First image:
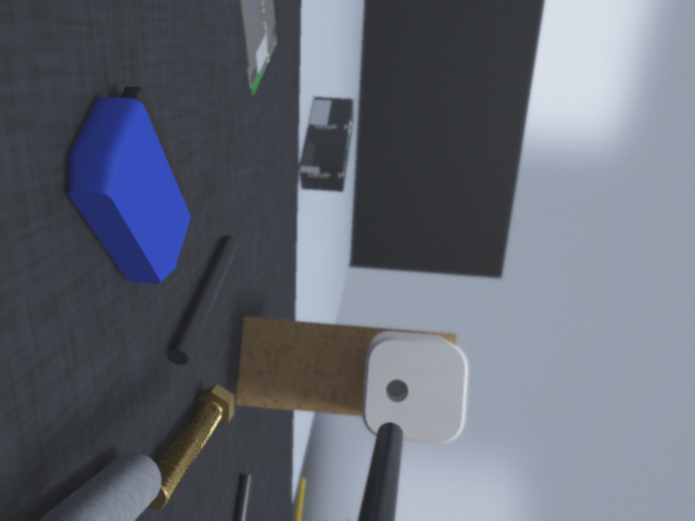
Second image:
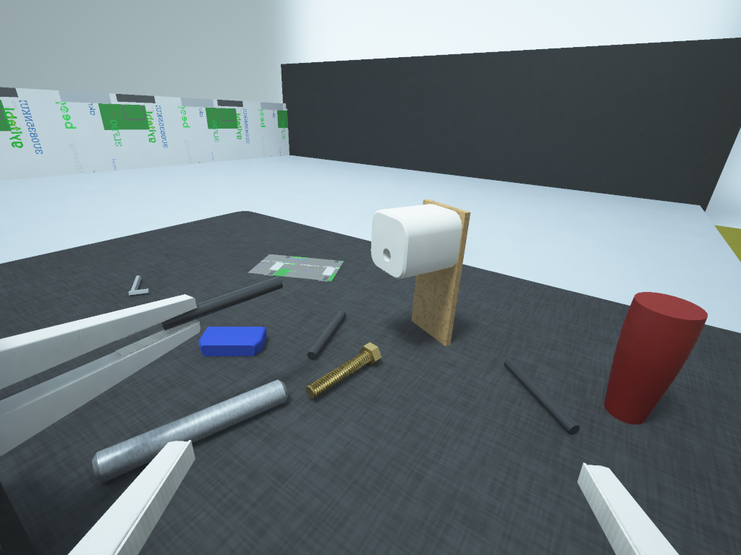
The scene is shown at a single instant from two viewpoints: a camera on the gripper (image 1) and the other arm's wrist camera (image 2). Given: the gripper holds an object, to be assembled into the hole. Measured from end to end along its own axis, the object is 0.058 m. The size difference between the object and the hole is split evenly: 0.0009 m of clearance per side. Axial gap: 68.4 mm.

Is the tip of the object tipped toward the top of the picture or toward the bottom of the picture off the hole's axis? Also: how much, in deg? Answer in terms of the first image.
Up, 9°
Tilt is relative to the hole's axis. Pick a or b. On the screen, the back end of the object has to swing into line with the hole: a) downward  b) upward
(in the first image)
b
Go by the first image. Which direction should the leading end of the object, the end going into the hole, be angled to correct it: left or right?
left
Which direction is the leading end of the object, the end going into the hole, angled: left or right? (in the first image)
right
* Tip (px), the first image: [390, 435]
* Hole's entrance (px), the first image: [397, 390]
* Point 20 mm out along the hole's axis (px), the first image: [399, 400]
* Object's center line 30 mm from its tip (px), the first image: [380, 496]
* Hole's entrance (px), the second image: [386, 255]
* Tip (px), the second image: [279, 282]
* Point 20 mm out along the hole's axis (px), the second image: [358, 260]
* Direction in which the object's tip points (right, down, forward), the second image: [0.76, -0.31, 0.57]
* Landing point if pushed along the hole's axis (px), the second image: [386, 261]
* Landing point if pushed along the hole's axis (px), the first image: [386, 390]
